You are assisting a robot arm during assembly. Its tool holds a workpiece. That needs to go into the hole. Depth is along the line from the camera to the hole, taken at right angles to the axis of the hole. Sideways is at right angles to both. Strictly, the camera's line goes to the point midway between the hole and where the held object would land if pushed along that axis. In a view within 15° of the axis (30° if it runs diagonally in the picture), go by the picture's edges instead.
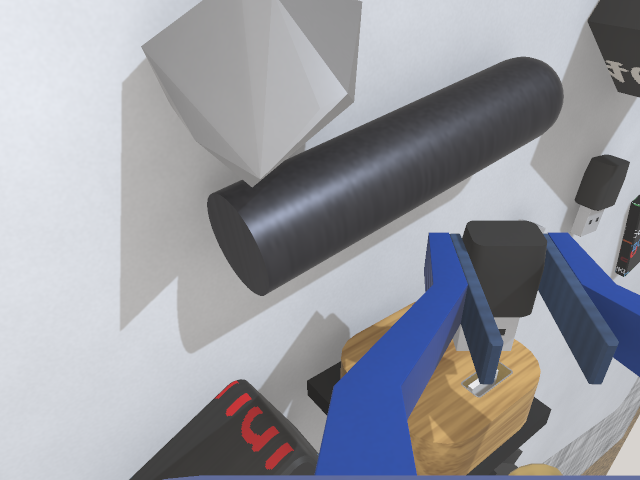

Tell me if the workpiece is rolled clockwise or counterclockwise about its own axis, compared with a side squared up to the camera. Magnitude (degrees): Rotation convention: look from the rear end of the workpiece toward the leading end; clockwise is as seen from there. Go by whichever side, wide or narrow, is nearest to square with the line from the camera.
Counterclockwise, 22 degrees
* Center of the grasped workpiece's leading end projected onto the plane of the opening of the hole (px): (472, 383)
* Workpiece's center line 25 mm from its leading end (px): (501, 250)
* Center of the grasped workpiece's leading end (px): (481, 344)
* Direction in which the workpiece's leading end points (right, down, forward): [0.00, 0.84, 0.55]

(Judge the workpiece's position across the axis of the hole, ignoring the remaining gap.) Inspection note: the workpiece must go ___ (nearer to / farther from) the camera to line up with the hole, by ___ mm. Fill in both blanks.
Farther from, 3.0 mm

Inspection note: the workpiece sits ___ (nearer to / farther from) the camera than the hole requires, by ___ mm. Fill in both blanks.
Nearer to, 3.0 mm

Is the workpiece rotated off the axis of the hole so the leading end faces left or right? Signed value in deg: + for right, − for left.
0

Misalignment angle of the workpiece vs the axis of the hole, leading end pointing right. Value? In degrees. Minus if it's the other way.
0
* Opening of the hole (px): (487, 377)
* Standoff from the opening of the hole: 12.3 mm

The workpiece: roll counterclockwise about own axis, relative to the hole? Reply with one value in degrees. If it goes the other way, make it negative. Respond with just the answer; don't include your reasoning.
-37

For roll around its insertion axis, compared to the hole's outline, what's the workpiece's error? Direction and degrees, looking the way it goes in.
Clockwise 37°
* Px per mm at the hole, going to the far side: 3.0
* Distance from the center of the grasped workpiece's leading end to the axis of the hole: 4.2 mm
